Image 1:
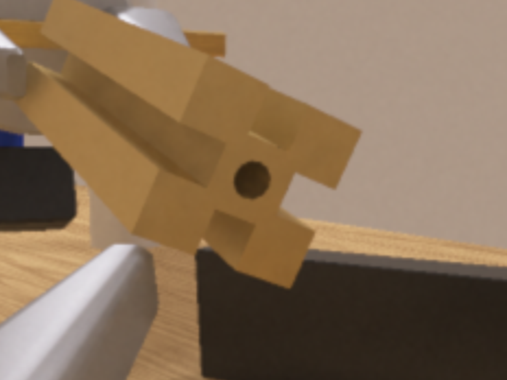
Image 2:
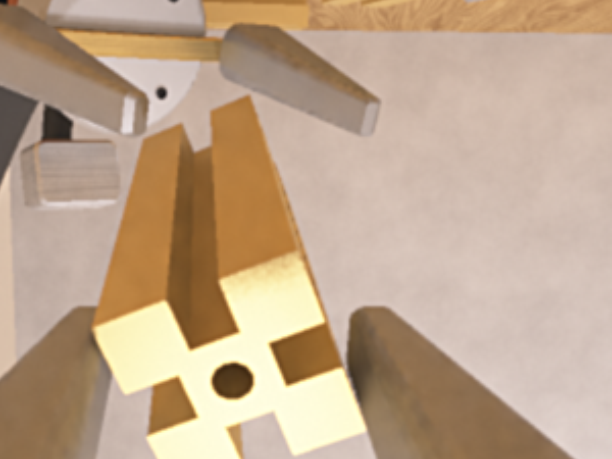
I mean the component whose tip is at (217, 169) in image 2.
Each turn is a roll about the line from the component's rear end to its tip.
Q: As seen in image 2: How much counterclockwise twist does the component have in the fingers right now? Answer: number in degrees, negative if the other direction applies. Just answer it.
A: +22
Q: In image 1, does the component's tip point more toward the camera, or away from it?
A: Toward
